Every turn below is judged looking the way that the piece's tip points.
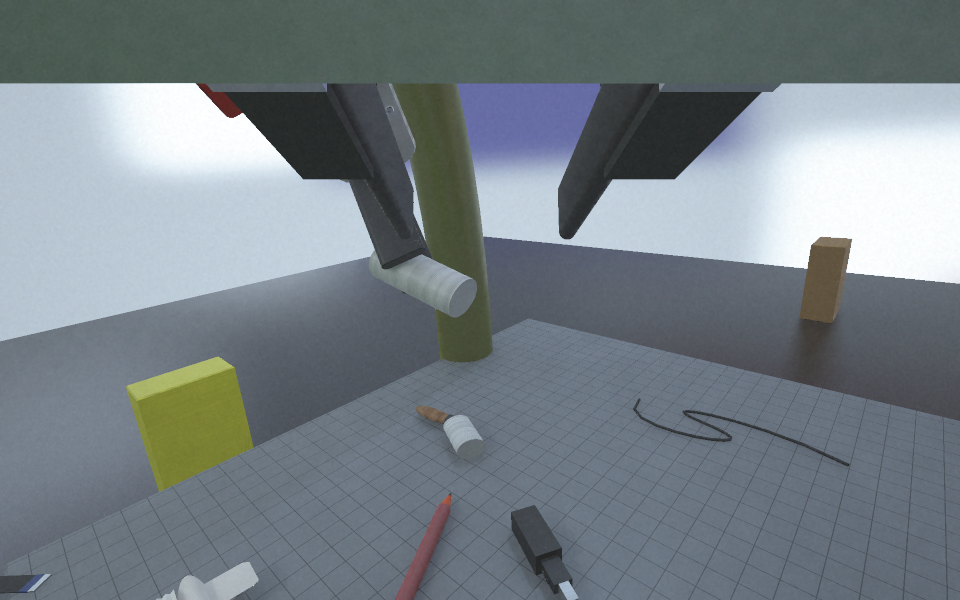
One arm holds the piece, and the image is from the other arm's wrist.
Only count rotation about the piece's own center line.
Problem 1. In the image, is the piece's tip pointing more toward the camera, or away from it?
toward

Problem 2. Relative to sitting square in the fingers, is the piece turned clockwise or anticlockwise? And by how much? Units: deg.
22 degrees clockwise
